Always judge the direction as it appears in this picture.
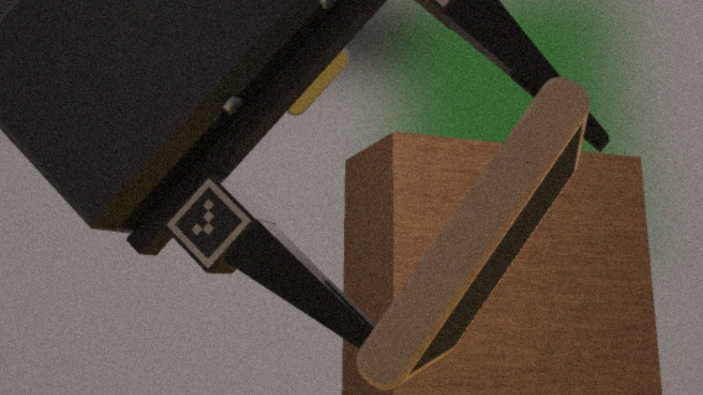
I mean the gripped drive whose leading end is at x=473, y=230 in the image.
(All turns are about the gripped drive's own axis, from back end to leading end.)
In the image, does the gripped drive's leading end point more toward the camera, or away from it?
Toward
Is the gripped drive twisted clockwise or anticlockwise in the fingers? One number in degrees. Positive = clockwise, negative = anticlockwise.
-6.8
